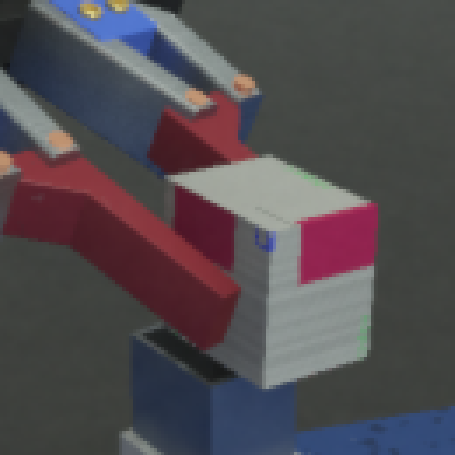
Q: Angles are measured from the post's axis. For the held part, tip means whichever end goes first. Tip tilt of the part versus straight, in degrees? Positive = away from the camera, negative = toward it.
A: -2°

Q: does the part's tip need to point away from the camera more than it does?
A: yes

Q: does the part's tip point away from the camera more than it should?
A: no

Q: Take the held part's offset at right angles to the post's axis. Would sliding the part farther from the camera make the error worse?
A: No

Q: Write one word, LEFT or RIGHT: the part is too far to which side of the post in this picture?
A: RIGHT

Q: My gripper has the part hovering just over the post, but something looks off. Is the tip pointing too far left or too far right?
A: Too far left.

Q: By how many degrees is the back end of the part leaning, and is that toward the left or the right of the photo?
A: 3°, toward the right.

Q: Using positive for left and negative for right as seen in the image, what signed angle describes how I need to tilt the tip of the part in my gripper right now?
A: -3°

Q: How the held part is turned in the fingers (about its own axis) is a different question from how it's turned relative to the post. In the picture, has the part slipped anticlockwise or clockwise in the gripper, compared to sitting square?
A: clockwise

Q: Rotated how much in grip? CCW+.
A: -14°

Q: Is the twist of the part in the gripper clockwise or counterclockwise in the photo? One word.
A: clockwise
